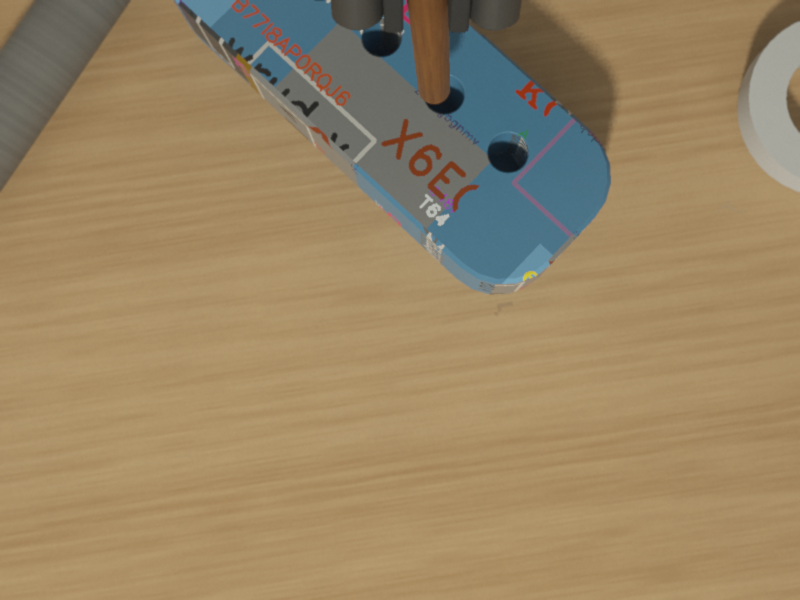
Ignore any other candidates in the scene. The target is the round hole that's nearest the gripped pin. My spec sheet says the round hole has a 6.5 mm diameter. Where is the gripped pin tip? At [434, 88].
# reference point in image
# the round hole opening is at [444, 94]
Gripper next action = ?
Move the gripped pin 1.6 mm right and 2.0 mm away from the camera. Then guide it straight in.
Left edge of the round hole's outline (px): [424, 93]
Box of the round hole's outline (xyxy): [424, 74, 464, 113]
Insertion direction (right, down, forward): [0.03, 0.11, 0.99]
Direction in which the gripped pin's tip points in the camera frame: [0.06, 0.09, 0.99]
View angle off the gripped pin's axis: 18 deg
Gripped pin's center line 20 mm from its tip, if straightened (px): [435, 35]
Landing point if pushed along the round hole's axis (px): [433, 105]
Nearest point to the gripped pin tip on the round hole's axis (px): [445, 76]
